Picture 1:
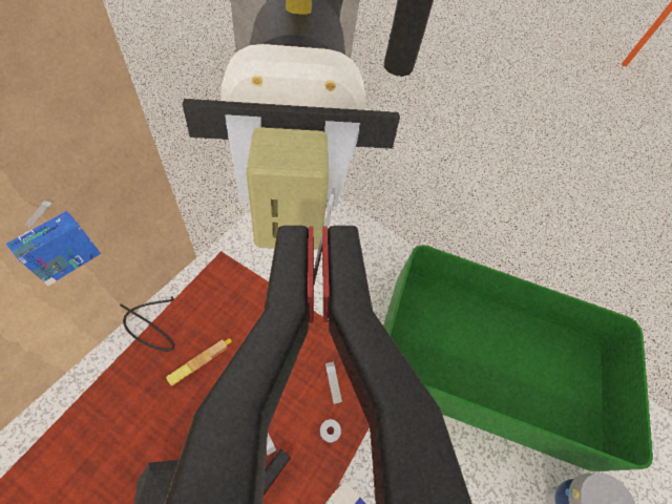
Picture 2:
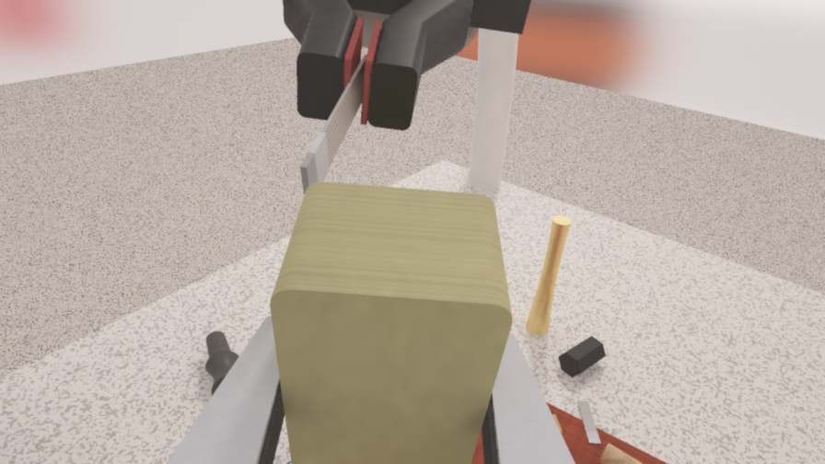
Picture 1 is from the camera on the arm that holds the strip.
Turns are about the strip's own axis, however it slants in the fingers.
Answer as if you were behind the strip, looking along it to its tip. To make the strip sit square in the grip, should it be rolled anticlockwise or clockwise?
anticlockwise
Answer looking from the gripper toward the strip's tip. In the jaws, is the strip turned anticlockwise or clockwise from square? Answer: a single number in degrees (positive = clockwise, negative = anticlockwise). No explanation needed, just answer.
+5
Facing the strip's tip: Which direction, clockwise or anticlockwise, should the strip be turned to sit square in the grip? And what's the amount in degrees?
clockwise, 5°
